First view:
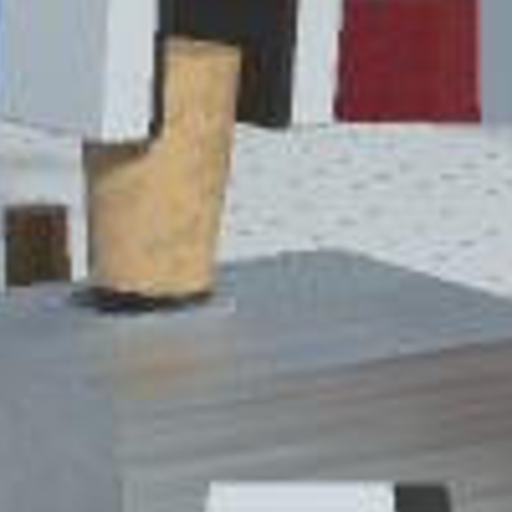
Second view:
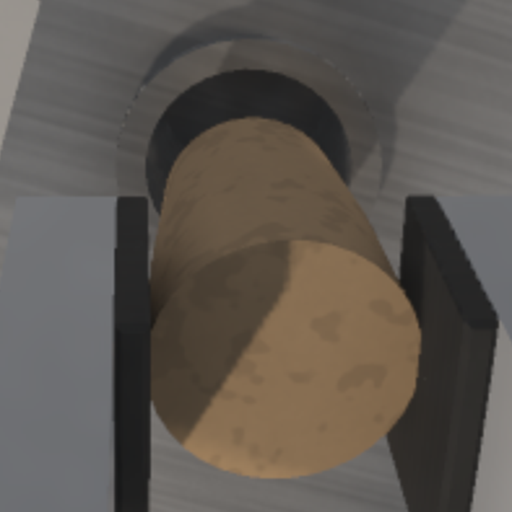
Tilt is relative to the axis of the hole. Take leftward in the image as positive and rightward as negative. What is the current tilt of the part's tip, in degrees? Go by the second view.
3°
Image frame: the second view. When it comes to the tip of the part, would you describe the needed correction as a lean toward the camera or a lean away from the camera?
Away
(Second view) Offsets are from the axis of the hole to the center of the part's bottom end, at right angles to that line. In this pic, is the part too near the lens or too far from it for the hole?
Too far
